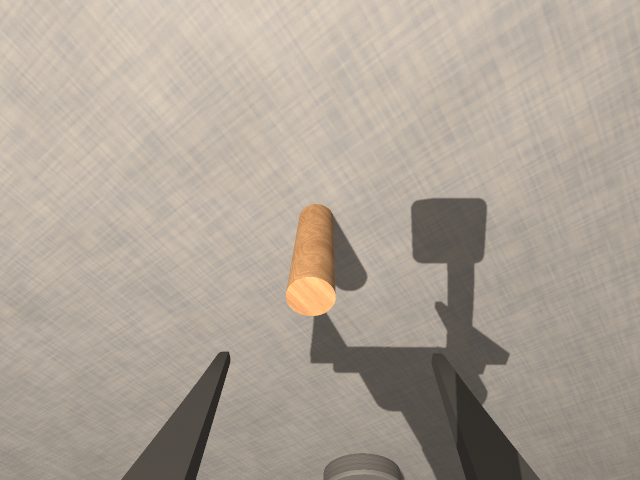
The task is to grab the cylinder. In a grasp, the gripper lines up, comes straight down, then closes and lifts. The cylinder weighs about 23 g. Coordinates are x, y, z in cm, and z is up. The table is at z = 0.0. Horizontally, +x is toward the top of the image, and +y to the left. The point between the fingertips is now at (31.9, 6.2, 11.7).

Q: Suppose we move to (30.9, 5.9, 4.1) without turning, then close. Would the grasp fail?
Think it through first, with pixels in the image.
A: Open fingertips: (268, 267) and (402, 267)
Their height above the table: 4.1 cm
Way in: clear.
The fingers overlap it by 4.2 cm from their tips.
They only catch its edge, so the first finger pushes it aside.
Answer: Yes.

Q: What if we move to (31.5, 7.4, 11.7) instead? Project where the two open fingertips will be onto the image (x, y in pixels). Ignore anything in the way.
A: (203, 361) and (401, 363)

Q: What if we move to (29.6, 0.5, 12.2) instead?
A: (370, 406) and (568, 408)

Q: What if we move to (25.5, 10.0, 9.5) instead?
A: (187, 403) and (334, 405)
